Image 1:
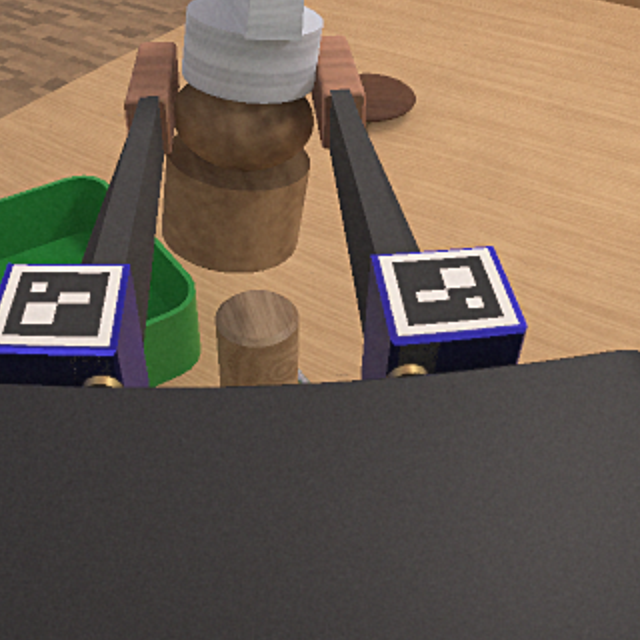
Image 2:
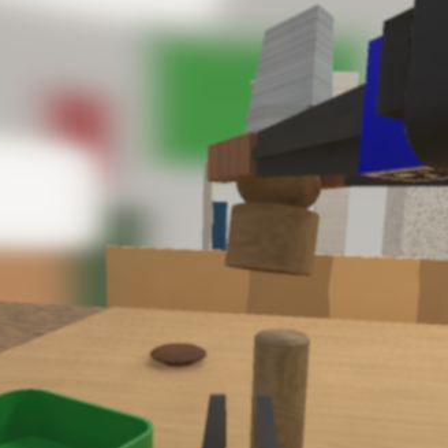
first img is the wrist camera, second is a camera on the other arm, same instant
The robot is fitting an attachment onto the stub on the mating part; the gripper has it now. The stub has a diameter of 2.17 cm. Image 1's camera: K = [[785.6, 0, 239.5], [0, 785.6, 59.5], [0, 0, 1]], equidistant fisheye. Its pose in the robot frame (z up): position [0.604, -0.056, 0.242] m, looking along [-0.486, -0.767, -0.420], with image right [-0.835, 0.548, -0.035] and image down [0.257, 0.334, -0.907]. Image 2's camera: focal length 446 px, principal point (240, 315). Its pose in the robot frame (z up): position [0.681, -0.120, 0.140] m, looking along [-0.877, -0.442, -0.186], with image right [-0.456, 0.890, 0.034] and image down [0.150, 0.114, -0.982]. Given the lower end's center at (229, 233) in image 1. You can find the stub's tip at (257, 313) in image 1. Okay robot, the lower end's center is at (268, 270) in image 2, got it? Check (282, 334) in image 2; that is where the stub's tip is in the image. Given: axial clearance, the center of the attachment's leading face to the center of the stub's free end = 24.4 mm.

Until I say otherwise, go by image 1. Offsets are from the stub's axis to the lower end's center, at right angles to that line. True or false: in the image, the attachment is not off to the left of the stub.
False
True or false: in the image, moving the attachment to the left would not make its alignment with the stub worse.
False
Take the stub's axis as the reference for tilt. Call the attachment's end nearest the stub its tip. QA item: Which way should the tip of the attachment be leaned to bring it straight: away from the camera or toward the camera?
The tip should be leaned 4° away from the camera.
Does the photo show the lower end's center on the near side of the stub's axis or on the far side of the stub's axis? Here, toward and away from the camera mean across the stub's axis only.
far side
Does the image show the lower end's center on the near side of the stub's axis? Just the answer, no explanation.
no
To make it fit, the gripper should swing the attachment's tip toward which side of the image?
Right
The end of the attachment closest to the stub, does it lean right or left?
It leans left.
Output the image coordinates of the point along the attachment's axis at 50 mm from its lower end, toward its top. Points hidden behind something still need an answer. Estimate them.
(252, 39)
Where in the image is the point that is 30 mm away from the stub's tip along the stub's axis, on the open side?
(254, 221)
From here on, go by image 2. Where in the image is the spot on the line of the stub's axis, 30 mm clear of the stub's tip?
(286, 256)
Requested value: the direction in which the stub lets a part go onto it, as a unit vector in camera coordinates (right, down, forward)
[-0.03, 0.98, 0.19]
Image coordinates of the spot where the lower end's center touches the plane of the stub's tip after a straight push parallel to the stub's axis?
(265, 333)
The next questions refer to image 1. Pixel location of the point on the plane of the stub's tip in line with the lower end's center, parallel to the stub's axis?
(233, 306)
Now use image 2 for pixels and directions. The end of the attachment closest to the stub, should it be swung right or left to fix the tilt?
It should be swung right.
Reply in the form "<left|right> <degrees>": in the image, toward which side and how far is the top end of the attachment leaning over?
right 4
